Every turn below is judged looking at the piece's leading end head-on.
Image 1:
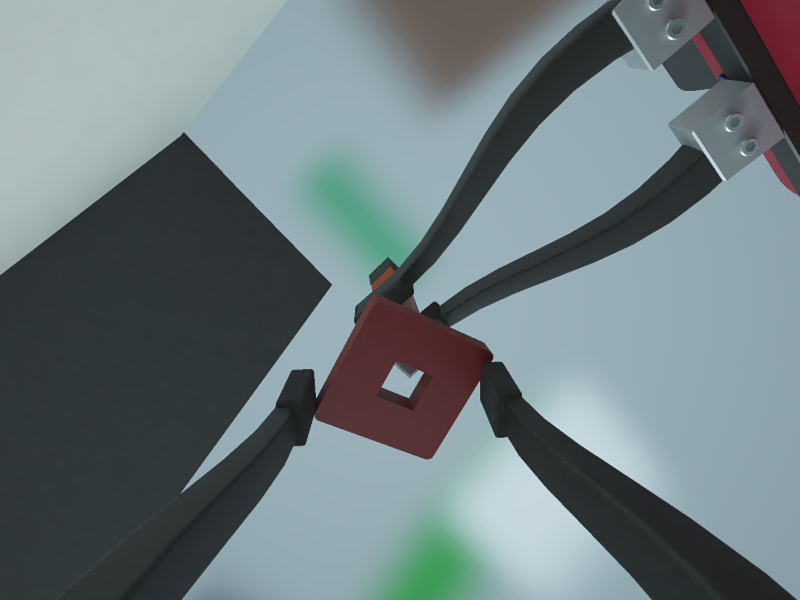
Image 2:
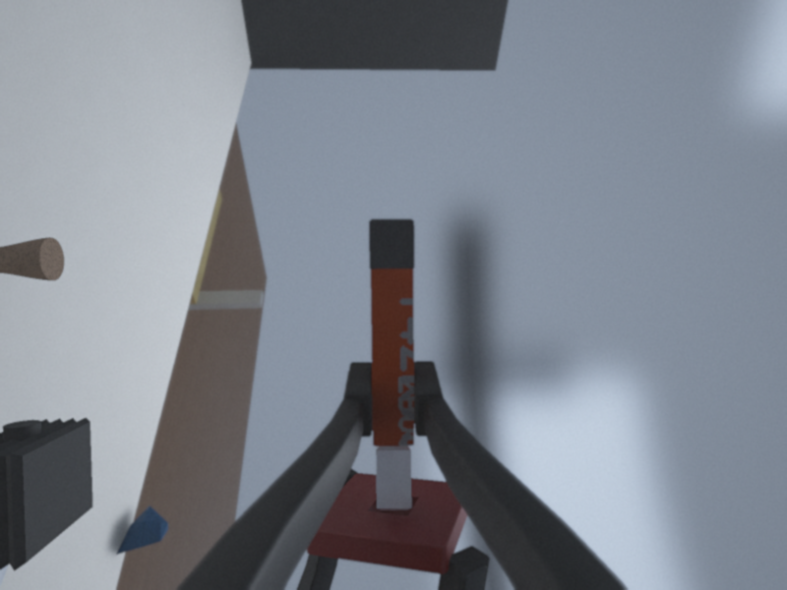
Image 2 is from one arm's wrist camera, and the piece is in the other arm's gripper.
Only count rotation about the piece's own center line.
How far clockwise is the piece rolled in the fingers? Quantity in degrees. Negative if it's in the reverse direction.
-30.0

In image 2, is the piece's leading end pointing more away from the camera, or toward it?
toward
